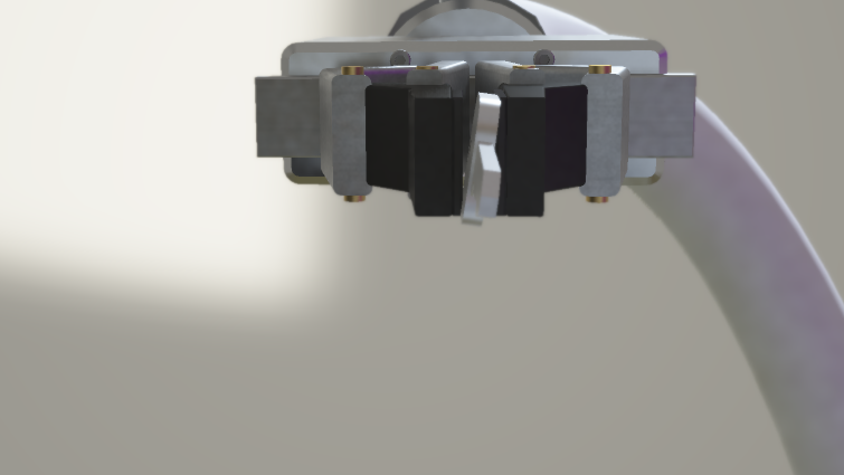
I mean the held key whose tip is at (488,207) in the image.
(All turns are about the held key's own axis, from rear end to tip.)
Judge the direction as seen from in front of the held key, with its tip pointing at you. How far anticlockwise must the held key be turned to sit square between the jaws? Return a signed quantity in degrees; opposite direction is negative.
+8
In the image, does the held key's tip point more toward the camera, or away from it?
Toward
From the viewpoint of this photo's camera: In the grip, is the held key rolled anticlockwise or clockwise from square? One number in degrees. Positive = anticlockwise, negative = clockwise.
-8
